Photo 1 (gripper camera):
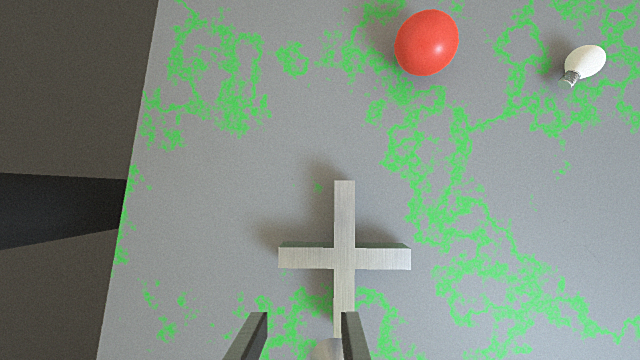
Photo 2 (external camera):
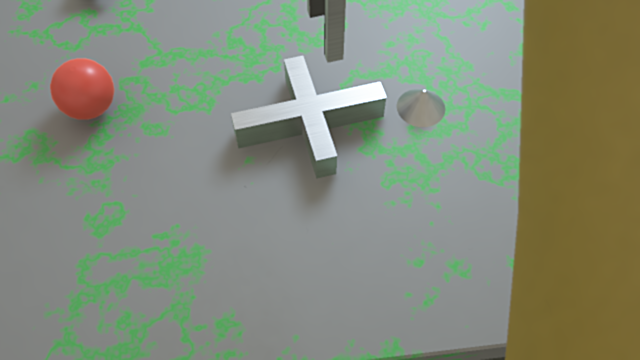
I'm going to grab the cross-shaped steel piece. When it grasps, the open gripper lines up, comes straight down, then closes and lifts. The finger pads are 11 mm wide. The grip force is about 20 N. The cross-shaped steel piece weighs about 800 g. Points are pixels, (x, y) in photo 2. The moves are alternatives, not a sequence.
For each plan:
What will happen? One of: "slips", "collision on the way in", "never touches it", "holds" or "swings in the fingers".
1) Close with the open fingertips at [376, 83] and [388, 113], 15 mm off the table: swings in the fingers
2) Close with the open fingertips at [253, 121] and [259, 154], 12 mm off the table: collision on the way in
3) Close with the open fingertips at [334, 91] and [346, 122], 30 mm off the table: never touches it
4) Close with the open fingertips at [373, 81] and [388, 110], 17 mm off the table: swings in the fingers
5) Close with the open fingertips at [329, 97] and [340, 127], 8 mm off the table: holds
